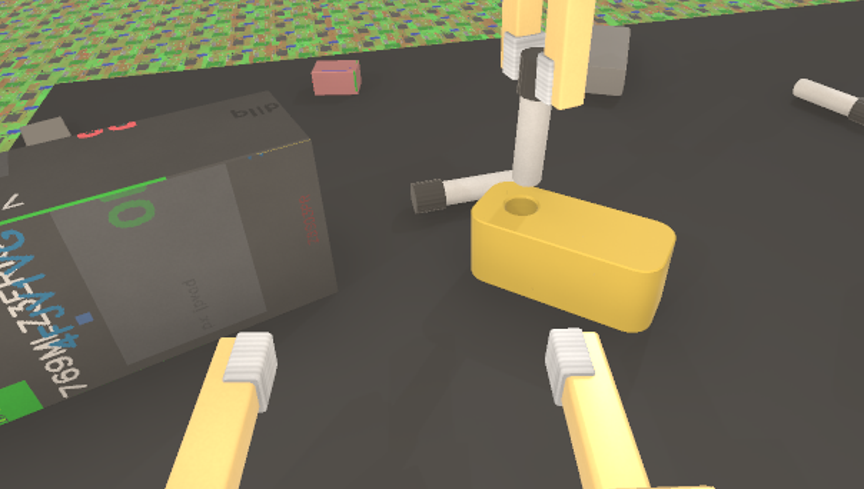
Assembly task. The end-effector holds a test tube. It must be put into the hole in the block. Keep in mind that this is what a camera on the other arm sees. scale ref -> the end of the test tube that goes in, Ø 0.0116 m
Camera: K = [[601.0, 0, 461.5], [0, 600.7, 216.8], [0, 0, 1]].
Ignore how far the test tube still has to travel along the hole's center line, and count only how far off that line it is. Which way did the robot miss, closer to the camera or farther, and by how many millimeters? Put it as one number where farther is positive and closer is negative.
+5.7 mm
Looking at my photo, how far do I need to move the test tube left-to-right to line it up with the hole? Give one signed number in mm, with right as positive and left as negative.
-1.3 mm
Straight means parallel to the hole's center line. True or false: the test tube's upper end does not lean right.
false
